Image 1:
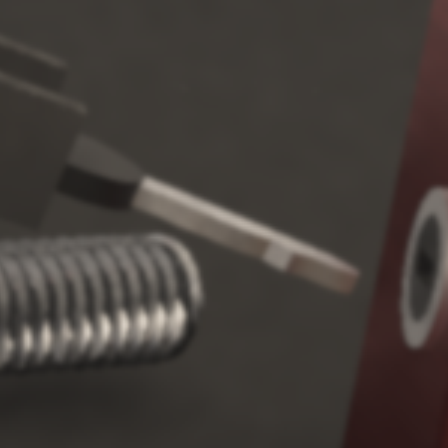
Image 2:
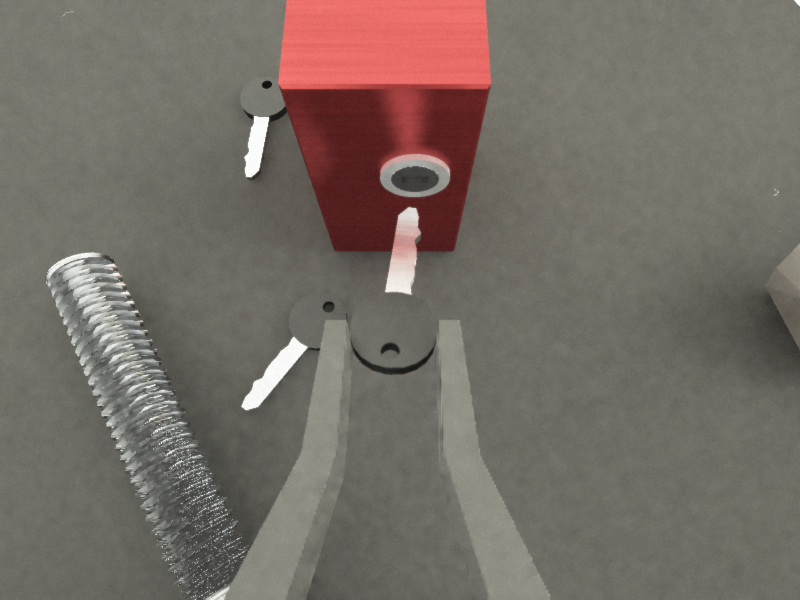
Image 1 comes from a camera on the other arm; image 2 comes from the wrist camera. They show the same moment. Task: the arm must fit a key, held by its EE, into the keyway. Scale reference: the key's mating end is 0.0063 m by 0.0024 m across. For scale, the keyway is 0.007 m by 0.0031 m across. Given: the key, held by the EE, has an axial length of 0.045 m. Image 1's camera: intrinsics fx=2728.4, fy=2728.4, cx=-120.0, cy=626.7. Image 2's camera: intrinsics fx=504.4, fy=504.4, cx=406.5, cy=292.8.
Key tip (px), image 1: (353, 282)
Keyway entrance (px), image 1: (425, 268)
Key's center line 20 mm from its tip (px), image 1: (190, 213)
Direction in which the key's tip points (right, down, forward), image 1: [0.92, 0.38, 0.06]
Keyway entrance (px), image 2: (415, 179)
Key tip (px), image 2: (412, 211)
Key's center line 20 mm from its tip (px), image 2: (402, 273)
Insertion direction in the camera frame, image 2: [0.00, -0.94, 0.33]
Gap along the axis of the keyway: 0.0075 m
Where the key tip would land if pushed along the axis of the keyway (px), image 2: (412, 185)
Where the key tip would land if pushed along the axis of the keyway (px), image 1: (418, 290)

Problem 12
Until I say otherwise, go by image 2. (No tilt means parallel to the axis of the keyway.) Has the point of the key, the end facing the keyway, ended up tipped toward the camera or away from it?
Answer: Away from it

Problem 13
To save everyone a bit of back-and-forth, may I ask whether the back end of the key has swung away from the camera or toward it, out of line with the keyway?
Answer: Toward

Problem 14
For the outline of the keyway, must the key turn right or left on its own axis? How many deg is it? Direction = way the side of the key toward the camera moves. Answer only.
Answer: 0 degrees

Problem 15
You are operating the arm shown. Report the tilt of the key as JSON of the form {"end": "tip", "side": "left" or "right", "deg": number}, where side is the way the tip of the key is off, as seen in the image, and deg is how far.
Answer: {"end": "tip", "side": "right", "deg": 7}

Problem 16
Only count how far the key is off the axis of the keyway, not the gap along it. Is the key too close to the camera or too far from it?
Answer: Too far

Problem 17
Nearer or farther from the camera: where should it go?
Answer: nearer

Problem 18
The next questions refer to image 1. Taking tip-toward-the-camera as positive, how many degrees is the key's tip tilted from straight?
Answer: 3 degrees

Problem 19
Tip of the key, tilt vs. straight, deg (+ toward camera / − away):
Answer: 3°
